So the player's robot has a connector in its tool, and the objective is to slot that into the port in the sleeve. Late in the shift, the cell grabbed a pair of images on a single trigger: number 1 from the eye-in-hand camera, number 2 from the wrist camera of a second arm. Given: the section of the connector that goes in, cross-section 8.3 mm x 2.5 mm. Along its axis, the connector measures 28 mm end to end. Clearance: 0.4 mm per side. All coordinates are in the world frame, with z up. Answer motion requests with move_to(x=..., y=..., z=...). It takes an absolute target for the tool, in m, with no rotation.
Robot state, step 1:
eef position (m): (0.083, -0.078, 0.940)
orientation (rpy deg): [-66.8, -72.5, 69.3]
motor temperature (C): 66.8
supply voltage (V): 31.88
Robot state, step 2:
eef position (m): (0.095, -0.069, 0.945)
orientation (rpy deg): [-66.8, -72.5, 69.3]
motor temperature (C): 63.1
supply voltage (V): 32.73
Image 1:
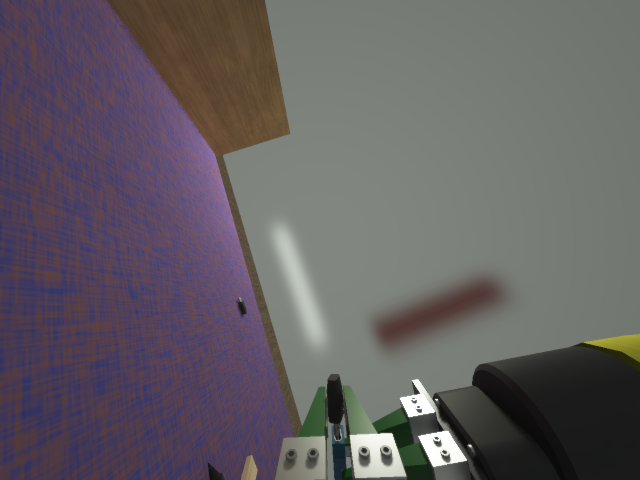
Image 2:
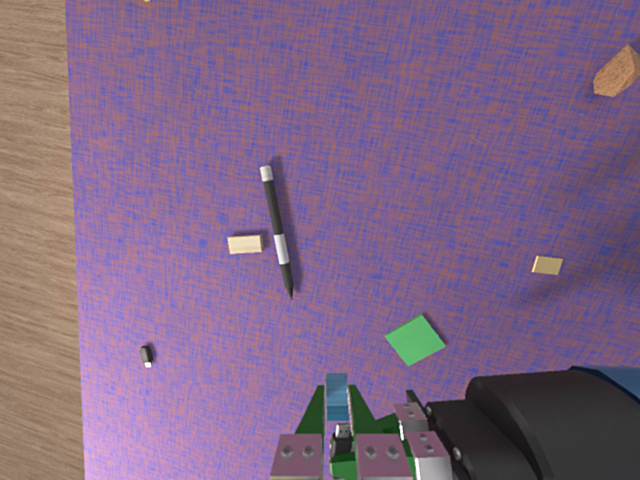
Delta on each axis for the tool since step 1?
(0.012, 0.009, 0.005)
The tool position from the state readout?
(0.095, -0.069, 0.945)
